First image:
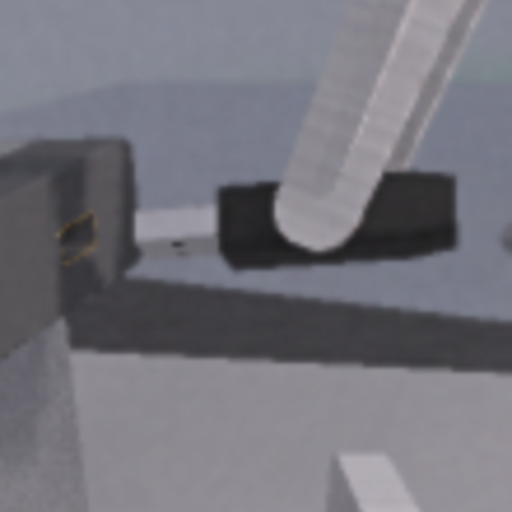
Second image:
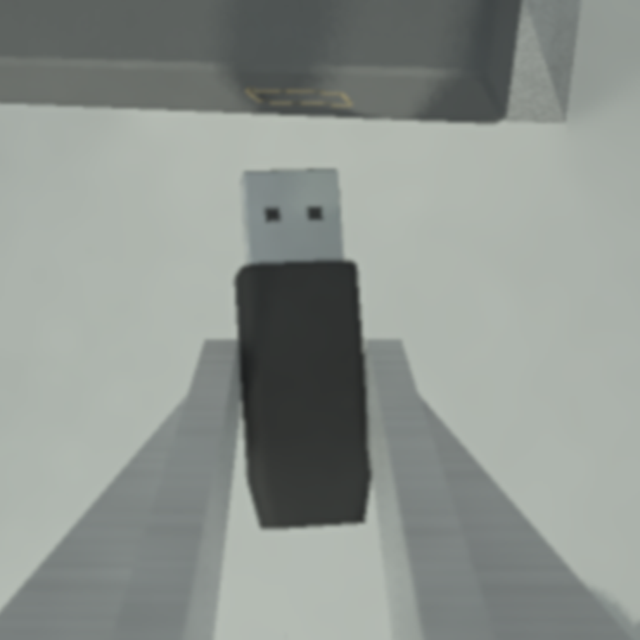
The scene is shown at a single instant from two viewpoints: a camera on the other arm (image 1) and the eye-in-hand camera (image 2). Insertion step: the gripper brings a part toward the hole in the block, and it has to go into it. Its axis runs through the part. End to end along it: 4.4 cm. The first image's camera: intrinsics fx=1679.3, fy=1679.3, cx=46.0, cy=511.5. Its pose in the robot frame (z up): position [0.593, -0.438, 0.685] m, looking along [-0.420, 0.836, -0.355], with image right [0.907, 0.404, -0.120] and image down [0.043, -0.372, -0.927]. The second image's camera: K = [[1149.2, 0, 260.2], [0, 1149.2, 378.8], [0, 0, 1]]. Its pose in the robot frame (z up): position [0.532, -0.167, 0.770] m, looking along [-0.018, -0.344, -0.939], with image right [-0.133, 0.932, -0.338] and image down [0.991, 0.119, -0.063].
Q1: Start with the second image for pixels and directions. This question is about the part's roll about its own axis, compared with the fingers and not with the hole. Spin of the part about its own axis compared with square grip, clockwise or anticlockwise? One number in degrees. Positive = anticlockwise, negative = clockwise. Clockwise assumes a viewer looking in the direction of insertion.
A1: -8
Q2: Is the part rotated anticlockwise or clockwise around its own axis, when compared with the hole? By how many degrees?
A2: Clockwise, 26°
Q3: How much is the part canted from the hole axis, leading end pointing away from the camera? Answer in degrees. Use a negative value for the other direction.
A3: 4
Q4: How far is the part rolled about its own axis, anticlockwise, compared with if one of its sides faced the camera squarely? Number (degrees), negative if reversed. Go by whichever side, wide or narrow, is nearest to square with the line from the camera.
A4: -9
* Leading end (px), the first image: [140, 236]
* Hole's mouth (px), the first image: [78, 238]
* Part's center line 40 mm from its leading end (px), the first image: [426, 214]
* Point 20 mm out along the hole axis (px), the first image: [208, 234]
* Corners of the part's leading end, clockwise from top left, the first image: [132, 210], [147, 230], [148, 260], [132, 242]
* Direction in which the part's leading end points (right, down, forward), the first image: [-0.97, 0.03, 0.24]
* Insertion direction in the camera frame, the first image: [-0.91, -0.04, 0.42]
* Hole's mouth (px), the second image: [298, 97]
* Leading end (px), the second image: [288, 173]
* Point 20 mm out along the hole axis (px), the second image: [277, 254]
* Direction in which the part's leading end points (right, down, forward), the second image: [-0.06, -0.99, 0.09]
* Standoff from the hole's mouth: 10 mm
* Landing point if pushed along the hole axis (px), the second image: [298, 97]
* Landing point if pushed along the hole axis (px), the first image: [78, 237]
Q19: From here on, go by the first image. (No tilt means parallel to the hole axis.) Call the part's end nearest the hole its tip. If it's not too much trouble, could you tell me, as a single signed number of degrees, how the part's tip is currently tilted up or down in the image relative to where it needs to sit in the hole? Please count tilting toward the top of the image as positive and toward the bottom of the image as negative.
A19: -3°
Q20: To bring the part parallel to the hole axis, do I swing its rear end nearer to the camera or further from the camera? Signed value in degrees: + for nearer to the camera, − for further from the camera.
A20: 12
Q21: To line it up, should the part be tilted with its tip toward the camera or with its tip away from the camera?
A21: Tilt it 12° with its tip away from the camera.
